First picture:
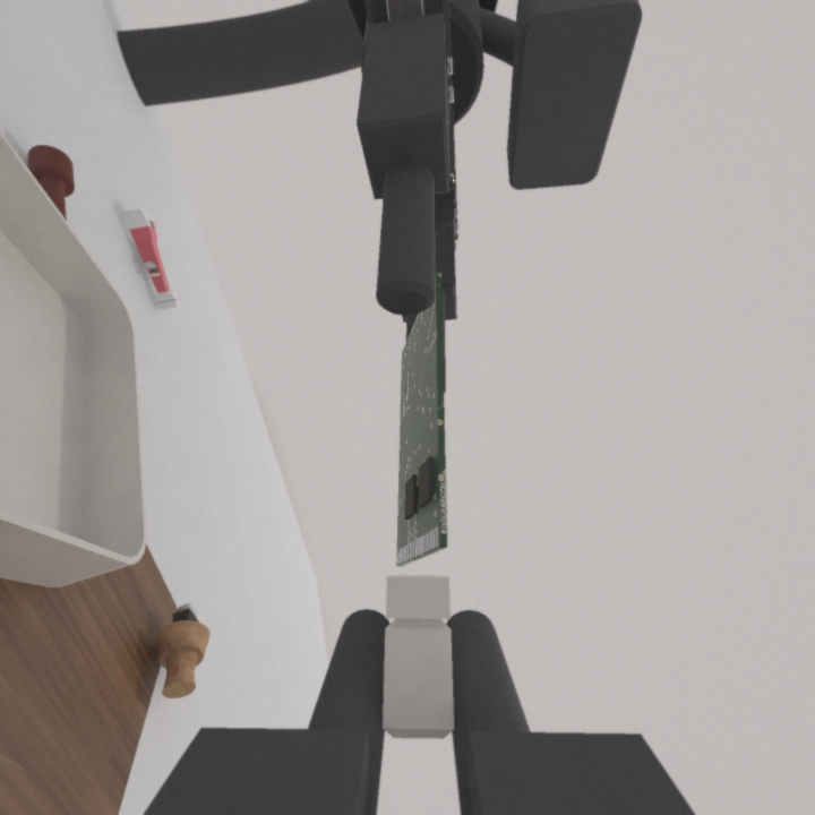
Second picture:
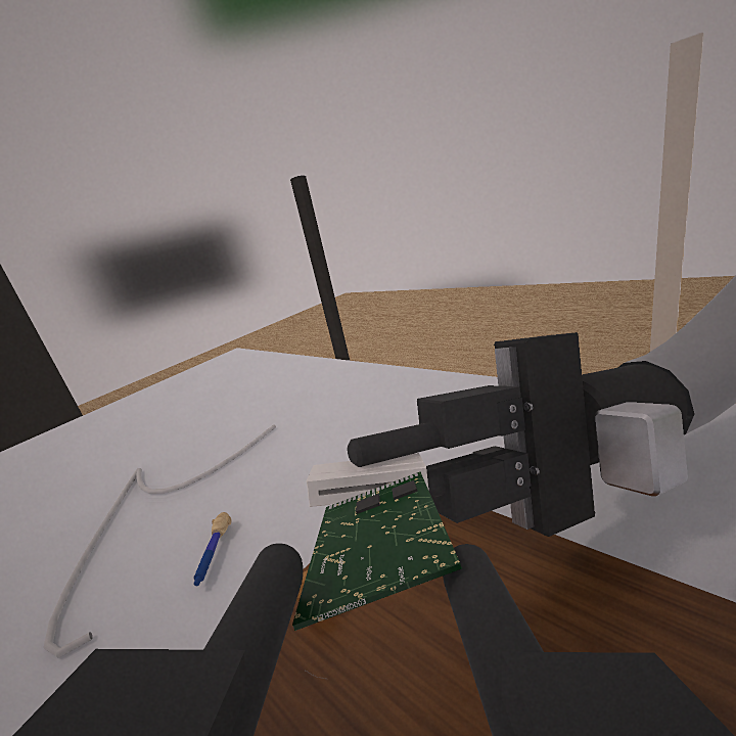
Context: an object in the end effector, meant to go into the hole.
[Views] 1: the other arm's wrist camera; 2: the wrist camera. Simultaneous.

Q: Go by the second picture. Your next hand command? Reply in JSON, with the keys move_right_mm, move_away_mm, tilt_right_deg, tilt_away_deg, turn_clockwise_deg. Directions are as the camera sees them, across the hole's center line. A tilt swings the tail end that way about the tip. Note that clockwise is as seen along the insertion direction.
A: {"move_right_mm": -2.4, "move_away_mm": 0.1, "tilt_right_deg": 1, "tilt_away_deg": 0, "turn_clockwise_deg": 14}
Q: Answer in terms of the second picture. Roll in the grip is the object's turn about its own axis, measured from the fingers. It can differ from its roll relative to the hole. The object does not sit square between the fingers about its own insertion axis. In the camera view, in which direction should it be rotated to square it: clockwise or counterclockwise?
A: Clockwise
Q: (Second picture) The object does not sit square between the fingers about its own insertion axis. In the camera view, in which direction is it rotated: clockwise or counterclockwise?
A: Counterclockwise
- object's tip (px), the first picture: (417, 558)
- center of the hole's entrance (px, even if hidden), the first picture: (417, 582)
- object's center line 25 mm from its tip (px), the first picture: (418, 455)
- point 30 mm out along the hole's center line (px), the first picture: (417, 457)
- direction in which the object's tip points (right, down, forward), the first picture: [-0.02, 0.90, -0.43]
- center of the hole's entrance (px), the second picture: (367, 487)
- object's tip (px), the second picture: (373, 490)
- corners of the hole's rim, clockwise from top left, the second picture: (318, 490), (416, 478), (417, 484), (318, 495)
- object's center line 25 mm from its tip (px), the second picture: (374, 517)
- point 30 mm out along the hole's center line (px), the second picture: (368, 518)
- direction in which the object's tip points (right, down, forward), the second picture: [0.01, -0.03, 1.00]
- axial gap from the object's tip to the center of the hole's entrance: 4.9 mm
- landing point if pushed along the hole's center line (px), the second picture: (373, 486)
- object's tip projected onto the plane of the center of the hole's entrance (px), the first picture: (417, 581)
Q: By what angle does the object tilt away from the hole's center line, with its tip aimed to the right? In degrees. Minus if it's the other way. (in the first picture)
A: 0
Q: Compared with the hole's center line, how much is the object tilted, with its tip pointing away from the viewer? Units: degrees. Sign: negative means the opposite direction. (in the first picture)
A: -1
